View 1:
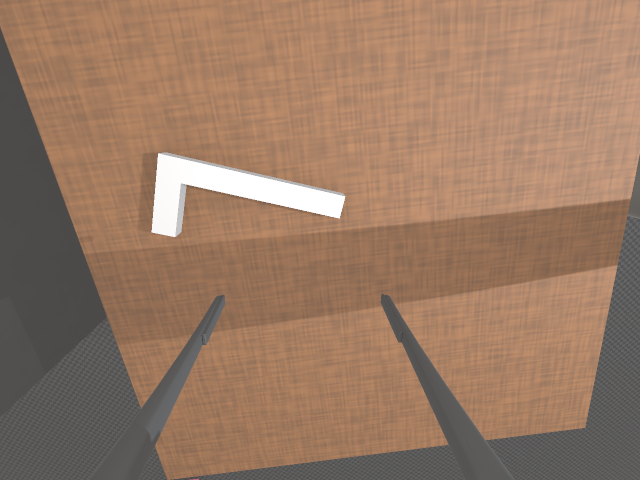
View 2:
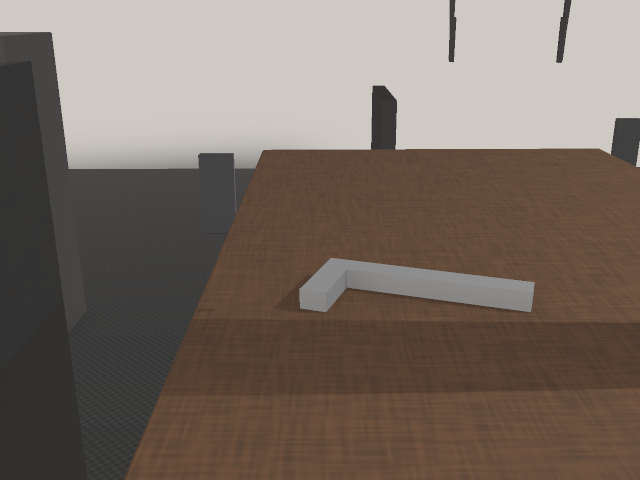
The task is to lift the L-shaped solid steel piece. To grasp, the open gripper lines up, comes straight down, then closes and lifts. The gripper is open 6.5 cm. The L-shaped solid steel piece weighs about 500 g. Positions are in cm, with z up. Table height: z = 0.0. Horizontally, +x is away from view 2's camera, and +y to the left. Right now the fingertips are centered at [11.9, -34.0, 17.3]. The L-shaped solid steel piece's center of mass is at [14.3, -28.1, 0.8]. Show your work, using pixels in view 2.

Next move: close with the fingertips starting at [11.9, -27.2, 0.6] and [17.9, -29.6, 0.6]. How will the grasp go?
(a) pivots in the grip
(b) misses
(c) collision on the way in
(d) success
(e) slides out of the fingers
Open fingertips: [392, 299] and [415, 269]
Their height above the table: 0.6 cm
Way in: clear.
The fingers overlap it by 1.0 cm from their tips.
Width at the pads: 1.9 cm
Once gripped, the pads press on it head-on.
Weight: about 500 g
Center of mass: [401, 284], 0.7 cm horizontally from the middle of where it's gripped
The pads can hold that.
Answer: d
